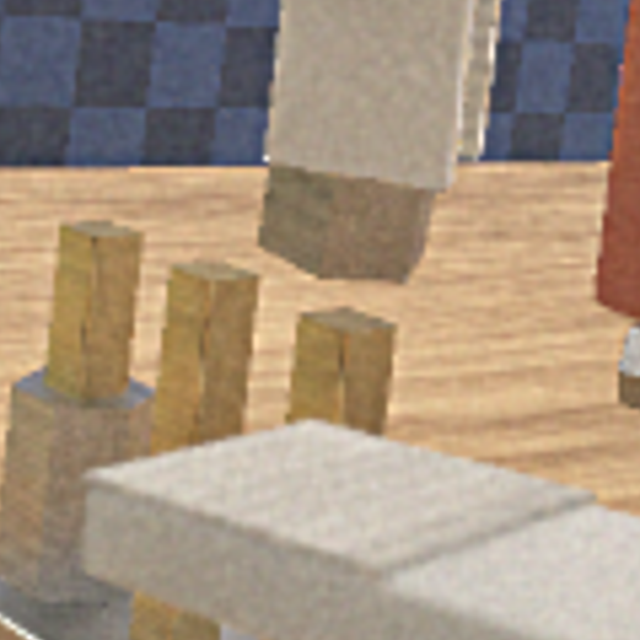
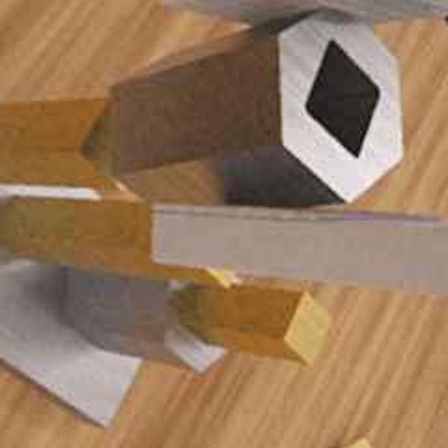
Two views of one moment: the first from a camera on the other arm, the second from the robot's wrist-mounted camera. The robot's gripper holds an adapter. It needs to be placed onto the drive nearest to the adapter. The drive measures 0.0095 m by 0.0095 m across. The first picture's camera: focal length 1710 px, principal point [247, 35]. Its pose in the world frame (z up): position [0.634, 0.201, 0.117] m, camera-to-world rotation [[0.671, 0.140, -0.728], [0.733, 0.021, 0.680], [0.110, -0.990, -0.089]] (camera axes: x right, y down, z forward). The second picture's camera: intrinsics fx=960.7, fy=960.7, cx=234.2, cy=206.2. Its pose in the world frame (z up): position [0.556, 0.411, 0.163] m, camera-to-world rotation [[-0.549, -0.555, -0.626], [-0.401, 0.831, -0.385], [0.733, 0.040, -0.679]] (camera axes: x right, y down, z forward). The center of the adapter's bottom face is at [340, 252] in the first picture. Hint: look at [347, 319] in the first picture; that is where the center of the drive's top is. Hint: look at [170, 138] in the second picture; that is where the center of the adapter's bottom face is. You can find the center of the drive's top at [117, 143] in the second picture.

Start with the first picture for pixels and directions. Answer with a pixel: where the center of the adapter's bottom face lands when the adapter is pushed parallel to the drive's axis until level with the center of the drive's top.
[333, 318]
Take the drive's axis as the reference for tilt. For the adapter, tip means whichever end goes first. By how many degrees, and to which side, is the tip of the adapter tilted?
3° to the left
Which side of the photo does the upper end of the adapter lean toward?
The right.
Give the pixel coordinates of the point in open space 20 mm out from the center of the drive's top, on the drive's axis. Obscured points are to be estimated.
[365, 165]
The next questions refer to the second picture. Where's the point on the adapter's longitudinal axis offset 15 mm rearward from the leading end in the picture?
[249, 120]
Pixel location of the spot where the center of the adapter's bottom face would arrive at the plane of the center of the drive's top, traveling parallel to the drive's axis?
[127, 138]
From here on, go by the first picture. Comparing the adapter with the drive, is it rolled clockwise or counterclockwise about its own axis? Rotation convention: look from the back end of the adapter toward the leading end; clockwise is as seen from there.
counterclockwise
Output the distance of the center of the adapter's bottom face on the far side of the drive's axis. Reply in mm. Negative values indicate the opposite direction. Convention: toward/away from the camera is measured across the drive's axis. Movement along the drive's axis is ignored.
-0.5
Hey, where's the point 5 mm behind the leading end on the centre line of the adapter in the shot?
[347, 215]
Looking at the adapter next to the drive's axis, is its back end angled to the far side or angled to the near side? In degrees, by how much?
8 deg to the near side
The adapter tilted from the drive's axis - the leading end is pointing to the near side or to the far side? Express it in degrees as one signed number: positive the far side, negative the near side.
8
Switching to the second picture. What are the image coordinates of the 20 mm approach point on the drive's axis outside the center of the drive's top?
[224, 143]
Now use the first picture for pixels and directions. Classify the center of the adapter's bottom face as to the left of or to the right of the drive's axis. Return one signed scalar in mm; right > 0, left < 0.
-1.9
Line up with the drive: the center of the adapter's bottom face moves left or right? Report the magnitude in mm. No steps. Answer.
1.9 mm right
